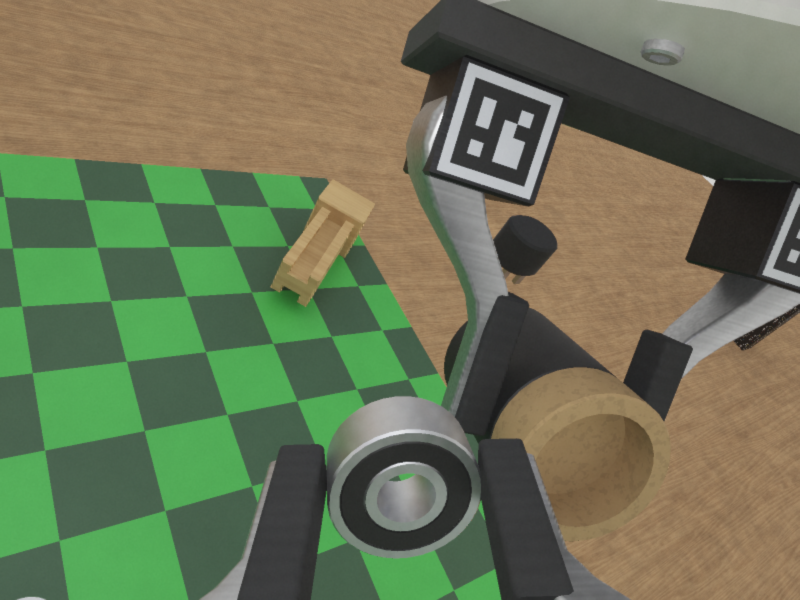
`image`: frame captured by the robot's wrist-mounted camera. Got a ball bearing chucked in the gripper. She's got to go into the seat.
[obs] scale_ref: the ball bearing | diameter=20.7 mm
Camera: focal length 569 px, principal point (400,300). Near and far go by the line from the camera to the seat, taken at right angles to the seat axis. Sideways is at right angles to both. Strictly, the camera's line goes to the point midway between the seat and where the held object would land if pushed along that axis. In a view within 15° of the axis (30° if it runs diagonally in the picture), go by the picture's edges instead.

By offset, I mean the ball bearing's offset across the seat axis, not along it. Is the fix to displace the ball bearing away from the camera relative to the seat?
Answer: Yes

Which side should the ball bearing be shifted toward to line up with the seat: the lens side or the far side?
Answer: the far side

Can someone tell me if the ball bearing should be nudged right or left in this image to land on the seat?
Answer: It should be nudged right.

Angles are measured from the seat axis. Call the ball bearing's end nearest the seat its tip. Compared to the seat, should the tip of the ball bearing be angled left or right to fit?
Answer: Left.
